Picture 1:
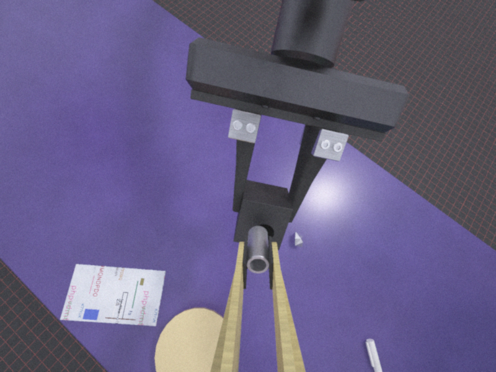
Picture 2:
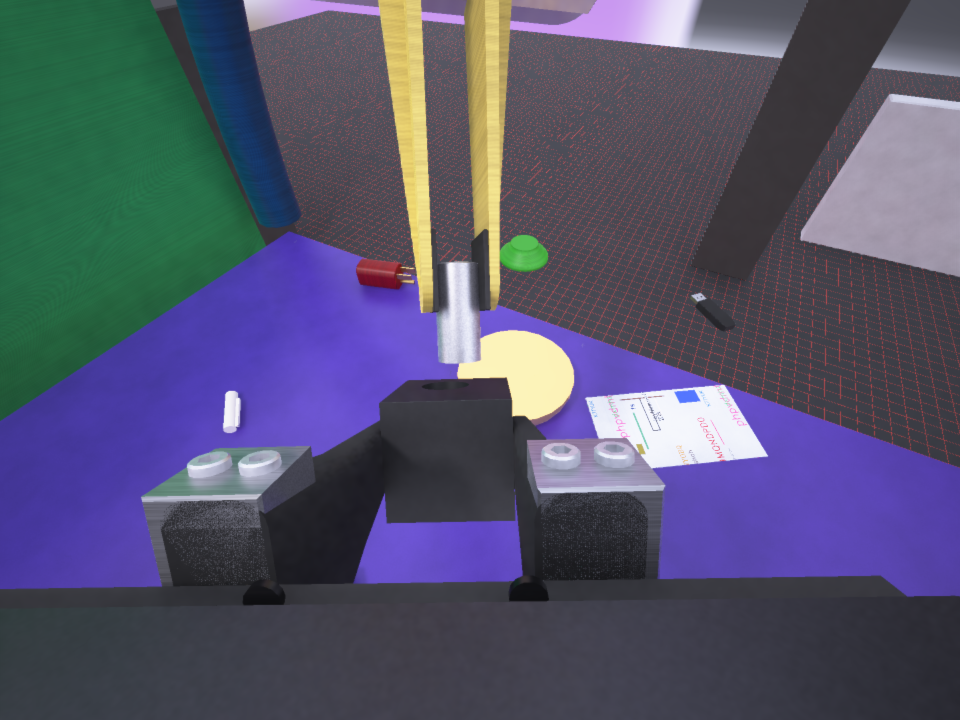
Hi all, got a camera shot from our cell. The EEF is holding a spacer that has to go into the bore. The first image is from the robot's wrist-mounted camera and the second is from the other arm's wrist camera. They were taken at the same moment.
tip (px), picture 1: (257, 234)
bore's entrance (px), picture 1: (263, 232)
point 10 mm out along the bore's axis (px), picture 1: (264, 241)
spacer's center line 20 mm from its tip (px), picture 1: (257, 253)
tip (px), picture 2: (459, 360)
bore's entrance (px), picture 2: (445, 385)
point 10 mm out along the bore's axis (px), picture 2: (444, 355)
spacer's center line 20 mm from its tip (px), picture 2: (457, 297)
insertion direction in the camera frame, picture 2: [0.04, 0.99, 0.11]
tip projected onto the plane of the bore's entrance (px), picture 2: (461, 387)
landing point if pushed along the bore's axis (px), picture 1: (257, 226)
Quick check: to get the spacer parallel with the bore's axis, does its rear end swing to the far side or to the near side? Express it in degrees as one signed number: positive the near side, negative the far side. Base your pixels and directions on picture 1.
-1.3
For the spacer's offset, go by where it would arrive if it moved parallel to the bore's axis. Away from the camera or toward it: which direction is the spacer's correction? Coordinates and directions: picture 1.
Away from the camera.
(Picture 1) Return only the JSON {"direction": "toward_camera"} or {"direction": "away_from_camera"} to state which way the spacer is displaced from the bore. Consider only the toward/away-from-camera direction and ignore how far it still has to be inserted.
{"direction": "toward_camera"}
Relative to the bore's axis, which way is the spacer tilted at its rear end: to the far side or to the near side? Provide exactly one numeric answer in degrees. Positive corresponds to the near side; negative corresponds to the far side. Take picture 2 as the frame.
1.3
